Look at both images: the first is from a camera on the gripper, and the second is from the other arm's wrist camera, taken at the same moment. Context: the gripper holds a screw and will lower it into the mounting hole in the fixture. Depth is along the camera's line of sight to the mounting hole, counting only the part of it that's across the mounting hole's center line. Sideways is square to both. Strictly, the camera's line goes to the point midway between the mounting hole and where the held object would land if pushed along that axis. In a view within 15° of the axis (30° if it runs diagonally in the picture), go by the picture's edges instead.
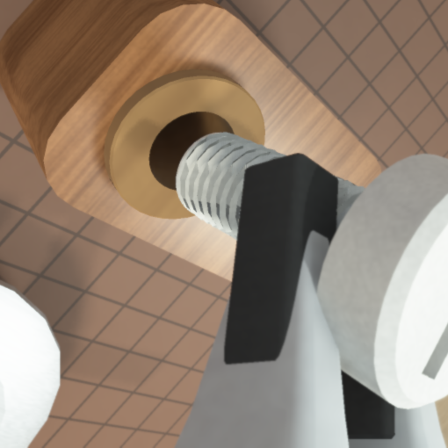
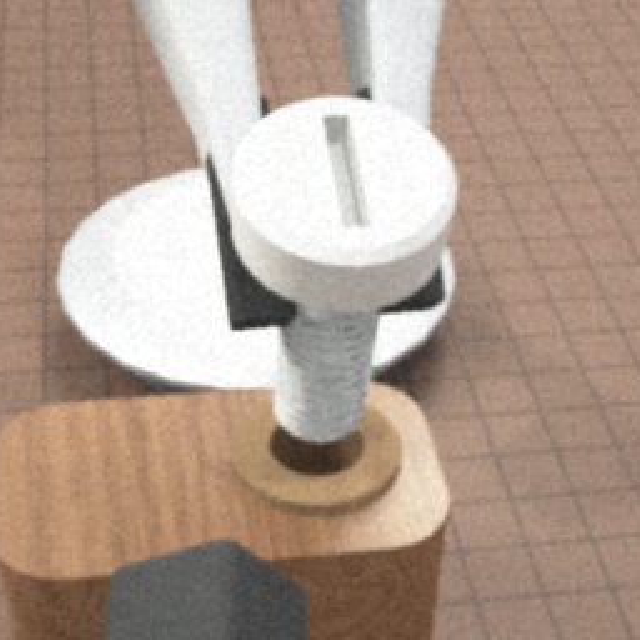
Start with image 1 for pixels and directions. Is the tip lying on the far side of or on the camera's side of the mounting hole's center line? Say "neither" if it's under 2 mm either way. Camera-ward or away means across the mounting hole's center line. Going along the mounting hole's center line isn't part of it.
neither
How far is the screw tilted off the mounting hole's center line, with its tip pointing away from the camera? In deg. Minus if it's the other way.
+4
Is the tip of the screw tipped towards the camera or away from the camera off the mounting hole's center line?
Away
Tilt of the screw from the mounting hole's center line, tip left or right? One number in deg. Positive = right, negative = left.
-15
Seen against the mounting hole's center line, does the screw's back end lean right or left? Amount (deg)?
15° right
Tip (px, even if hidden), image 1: [213, 174]
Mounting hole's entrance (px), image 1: [194, 152]
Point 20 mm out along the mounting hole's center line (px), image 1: [242, 210]
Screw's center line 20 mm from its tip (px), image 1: [287, 210]
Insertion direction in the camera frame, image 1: [-0.58, -0.51, 0.64]
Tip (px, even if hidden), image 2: [319, 406]
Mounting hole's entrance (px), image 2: [316, 444]
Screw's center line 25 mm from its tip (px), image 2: [330, 309]
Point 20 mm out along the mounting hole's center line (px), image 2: [318, 351]
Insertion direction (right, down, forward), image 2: [-0.03, 0.67, 0.74]
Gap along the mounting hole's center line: 8.7 mm
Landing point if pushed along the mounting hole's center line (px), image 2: [318, 444]
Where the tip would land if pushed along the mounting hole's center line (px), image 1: [193, 150]
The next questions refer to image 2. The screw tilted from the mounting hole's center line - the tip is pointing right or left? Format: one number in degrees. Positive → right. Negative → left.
-3
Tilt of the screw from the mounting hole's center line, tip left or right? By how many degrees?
3° left
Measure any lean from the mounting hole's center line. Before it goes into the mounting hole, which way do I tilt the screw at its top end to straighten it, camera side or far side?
Far side
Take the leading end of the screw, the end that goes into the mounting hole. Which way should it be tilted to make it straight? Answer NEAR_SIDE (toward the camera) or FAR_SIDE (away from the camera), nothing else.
NEAR_SIDE
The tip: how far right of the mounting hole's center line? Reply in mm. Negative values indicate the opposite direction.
+0.3
